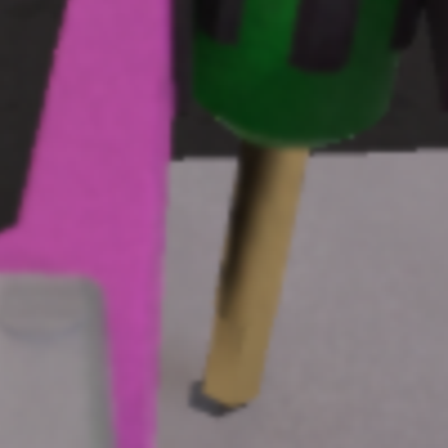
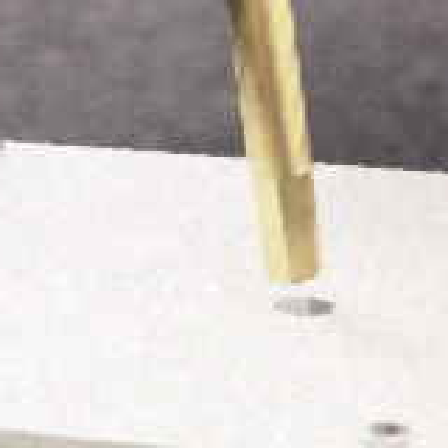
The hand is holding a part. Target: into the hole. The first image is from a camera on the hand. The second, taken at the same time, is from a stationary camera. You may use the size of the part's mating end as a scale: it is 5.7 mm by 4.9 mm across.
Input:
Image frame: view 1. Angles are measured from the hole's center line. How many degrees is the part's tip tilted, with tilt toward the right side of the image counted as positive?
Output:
-10.7°
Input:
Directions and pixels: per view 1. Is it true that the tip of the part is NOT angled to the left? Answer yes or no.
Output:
no
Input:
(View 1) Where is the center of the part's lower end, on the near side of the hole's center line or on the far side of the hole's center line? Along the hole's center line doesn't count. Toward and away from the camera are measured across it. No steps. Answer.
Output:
near side
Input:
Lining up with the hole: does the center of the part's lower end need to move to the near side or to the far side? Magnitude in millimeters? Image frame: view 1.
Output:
far side, 1.7 mm
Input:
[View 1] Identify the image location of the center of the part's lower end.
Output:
[230, 388]
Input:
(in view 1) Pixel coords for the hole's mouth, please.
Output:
[218, 394]
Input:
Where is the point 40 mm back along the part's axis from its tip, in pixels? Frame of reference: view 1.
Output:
[297, 20]
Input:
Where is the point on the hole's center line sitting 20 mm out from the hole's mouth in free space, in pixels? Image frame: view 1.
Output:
[205, 227]
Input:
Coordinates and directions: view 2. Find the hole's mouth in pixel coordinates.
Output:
[304, 306]
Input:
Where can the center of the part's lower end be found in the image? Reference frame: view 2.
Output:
[295, 276]
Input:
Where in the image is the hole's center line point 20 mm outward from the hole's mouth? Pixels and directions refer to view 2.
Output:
[316, 92]
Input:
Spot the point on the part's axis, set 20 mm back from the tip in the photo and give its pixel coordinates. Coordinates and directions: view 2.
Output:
[266, 63]
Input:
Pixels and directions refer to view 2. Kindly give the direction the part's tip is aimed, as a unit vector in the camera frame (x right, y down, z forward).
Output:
[0.20, 0.90, 0.39]
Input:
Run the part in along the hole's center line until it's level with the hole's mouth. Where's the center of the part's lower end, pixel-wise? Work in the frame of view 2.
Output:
[294, 300]
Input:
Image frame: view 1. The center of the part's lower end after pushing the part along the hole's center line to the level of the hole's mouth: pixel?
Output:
[231, 406]
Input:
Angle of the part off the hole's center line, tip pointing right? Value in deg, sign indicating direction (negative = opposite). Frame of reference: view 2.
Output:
10.6
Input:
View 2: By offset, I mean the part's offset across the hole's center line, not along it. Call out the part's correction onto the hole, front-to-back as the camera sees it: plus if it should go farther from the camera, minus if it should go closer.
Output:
-1.8 mm
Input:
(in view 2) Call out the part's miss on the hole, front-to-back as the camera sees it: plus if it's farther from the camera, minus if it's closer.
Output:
+1.8 mm
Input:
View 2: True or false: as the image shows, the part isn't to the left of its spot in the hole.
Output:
False
